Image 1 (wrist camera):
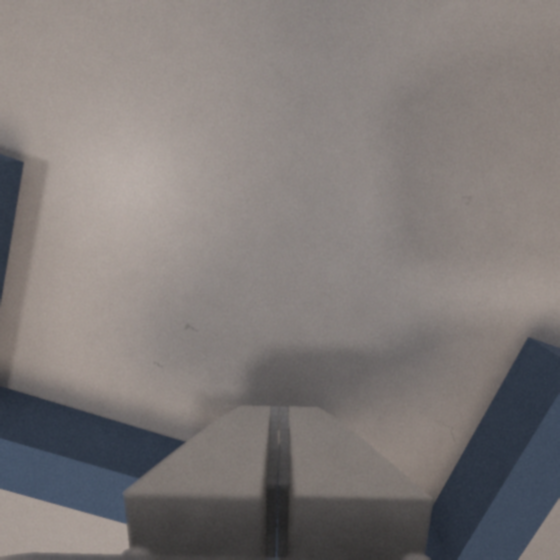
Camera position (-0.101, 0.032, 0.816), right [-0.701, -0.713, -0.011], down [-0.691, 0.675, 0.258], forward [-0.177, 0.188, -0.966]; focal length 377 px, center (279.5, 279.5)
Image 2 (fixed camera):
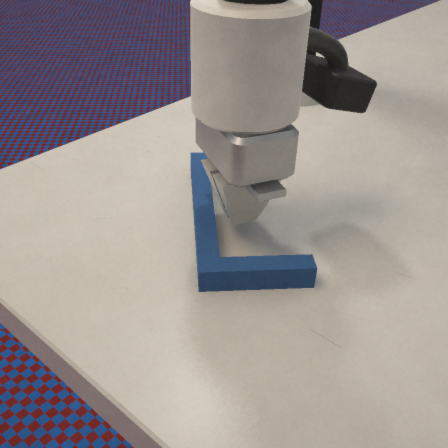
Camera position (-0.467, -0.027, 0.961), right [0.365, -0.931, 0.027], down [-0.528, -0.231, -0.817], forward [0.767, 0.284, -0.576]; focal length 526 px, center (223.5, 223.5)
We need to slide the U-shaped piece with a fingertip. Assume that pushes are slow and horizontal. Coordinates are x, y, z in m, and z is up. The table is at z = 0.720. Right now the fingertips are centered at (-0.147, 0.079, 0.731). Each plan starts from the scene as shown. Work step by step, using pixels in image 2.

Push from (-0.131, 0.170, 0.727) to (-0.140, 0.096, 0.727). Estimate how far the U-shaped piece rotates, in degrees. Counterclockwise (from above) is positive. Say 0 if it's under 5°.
Center of mass: (224, 210)
Path: (144, 186) to (222, 211)
The line of the push goes through the center of mass.
That leaves almost no lever to turn it.
Answer: 0

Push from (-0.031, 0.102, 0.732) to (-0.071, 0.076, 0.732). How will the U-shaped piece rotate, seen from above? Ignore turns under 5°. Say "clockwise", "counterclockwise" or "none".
Center of mass: (224, 210)
Path: (257, 147) to (271, 172)
Looking along the push, its line passes 0.052 m left of the center of mass.
Pushing on the left turns it clockwise.
Answer: clockwise

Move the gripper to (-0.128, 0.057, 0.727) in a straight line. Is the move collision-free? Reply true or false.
Path of the gripper's tip: (239, 216) to (273, 215)
Height above the table: 0.011 m to 0.007 m
Nothing is in the way.
Answer: true
